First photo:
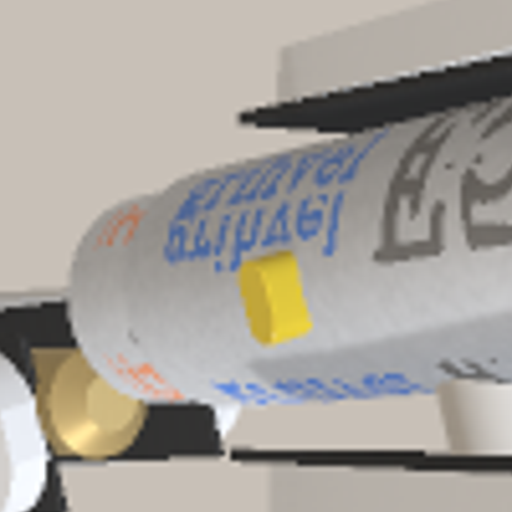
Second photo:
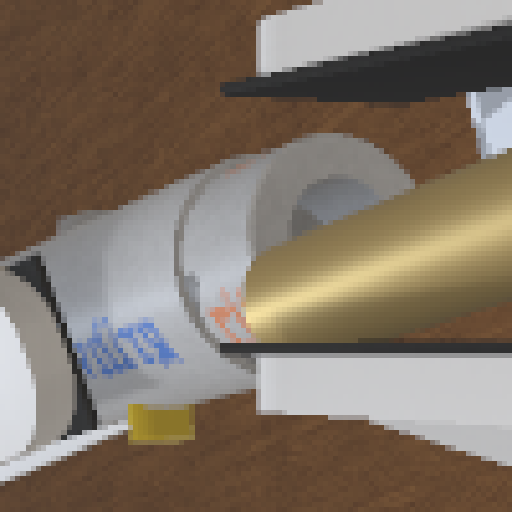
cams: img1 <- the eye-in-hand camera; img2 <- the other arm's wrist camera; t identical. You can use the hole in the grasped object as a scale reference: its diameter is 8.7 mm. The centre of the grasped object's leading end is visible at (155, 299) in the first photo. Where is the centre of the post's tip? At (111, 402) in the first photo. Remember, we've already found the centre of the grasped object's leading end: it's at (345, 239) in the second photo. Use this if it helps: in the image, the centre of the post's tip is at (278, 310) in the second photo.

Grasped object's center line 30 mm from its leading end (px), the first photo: (430, 257)
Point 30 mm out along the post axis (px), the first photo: (367, 402)
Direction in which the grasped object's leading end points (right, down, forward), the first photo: [-0.44, 0.02, 0.90]
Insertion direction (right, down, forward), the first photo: [-0.41, -0.02, 0.91]
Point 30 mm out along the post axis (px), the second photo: (60, 391)
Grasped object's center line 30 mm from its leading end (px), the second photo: (131, 314)
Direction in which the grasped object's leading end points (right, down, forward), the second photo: [0.36, -0.15, -0.92]
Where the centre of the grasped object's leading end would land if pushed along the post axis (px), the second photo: (349, 238)
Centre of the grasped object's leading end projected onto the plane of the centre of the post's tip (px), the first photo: (151, 299)
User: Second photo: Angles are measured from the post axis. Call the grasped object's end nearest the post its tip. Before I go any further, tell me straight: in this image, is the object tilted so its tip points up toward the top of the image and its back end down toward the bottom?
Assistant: No
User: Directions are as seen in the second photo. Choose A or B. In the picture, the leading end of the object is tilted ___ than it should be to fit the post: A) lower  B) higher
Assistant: A
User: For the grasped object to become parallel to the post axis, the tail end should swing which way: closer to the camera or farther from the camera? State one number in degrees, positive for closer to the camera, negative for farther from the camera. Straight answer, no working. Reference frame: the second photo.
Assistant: 3
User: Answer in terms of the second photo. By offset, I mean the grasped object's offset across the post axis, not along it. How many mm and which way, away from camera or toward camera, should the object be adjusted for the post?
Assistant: 7 mm toward the camera.
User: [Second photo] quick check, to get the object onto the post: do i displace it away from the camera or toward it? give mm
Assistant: toward the camera, 7 mm
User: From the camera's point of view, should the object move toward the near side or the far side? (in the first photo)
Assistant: Toward the near side.
